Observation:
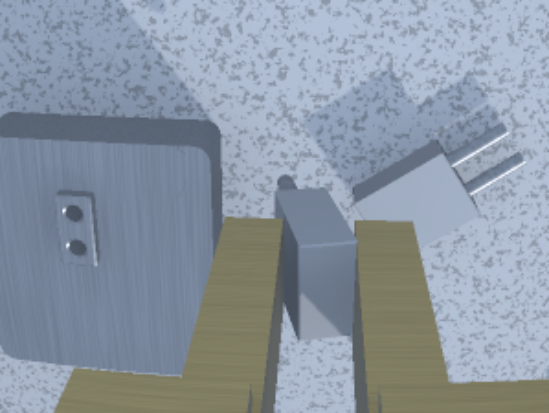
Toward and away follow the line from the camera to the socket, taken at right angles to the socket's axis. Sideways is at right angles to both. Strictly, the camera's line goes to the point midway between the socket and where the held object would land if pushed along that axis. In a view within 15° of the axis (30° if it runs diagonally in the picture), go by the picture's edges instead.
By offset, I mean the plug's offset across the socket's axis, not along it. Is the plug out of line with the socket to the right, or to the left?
right

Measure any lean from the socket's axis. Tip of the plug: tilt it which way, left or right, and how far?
12° to the right

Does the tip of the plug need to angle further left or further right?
Further right

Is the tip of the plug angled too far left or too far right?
Too far left

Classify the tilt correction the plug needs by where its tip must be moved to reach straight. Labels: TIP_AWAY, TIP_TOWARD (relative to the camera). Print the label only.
TIP_TOWARD

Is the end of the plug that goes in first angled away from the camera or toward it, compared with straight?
away

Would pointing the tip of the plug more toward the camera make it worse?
No

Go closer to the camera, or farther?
Farther.

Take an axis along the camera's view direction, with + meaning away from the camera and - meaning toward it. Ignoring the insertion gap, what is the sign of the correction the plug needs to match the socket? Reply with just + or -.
+
